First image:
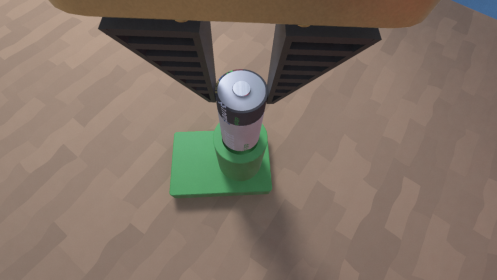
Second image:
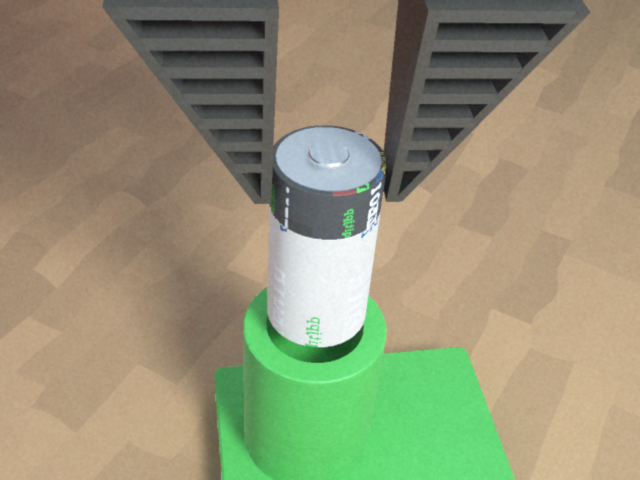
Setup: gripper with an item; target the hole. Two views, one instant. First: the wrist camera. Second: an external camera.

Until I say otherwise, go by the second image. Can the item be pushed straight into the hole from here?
Yes. It's lined up and straight, so guide it straight in.
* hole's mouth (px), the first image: x=240, y=137
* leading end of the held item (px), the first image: x=240, y=133
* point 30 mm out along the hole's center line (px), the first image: x=240, y=116
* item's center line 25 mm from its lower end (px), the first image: x=240, y=115
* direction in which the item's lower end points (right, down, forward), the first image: [-0.04, 0.40, 0.92]
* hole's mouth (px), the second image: x=315, y=324
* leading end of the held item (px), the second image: x=316, y=309
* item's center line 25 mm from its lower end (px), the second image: x=322, y=240
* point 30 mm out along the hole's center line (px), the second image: x=321, y=243
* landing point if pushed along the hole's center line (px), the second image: x=315, y=324
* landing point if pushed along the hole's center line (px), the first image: x=240, y=136
